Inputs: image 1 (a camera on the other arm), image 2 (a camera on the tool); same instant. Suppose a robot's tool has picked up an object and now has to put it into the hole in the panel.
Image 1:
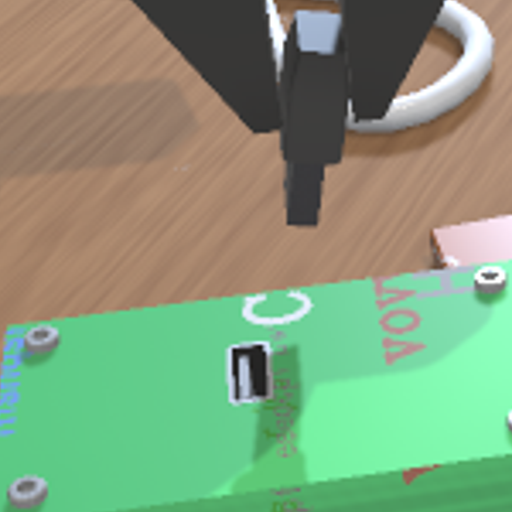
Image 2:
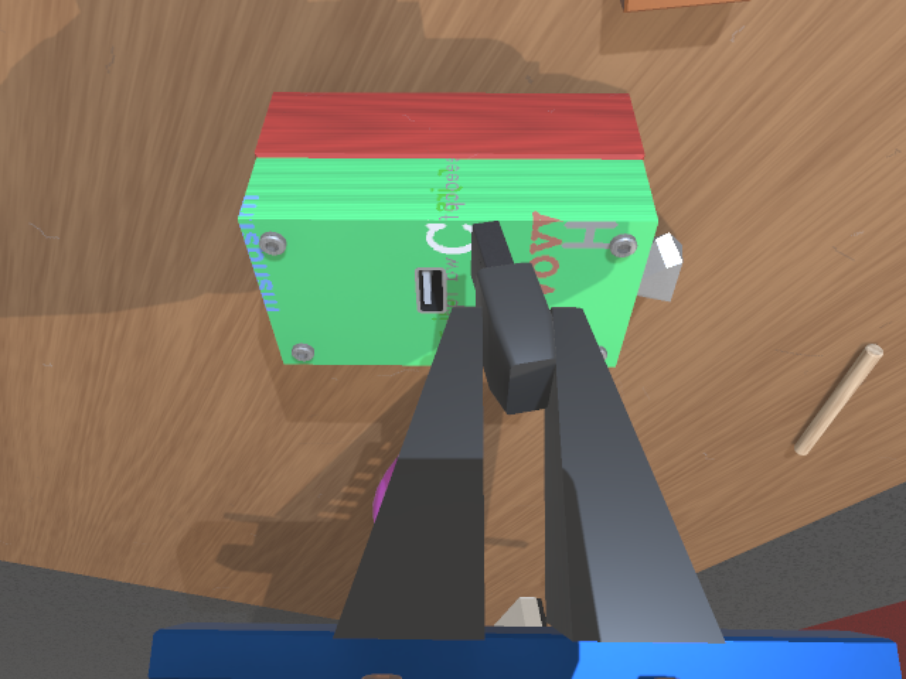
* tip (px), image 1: (300, 205)
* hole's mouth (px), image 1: (249, 372)
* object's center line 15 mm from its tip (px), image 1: (310, 118)
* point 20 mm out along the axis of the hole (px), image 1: (230, 257)
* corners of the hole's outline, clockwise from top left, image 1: (231, 348), (264, 344), (268, 396), (234, 401)
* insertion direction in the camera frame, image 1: [0.03, 0.82, 0.57]
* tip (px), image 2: (484, 248)
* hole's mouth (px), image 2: (431, 291)
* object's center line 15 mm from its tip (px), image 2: (505, 314)
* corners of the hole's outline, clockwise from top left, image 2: (418, 270), (442, 270), (443, 311), (420, 310)
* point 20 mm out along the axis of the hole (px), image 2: (427, 369)
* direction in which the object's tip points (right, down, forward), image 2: [-0.20, -0.76, 0.62]
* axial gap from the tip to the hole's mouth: 12 mm
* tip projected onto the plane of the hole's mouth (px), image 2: (483, 202)
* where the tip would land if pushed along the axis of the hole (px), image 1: (309, 269)
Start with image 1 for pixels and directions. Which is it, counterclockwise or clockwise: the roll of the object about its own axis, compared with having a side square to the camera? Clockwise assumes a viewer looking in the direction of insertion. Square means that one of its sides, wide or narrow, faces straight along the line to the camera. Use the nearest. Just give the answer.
counterclockwise
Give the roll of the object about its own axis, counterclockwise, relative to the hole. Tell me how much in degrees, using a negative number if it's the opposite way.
-0.1
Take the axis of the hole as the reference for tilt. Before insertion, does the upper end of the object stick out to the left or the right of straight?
right
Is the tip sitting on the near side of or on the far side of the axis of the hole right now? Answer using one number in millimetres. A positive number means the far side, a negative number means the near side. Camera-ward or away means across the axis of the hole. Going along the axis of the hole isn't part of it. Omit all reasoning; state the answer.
23
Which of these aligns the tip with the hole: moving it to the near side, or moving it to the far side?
near side
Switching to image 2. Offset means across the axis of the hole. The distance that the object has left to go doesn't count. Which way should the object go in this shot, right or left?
It should go left.
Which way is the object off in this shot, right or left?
It's off to the right.
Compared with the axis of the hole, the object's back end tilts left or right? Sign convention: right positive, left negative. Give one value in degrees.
12.2
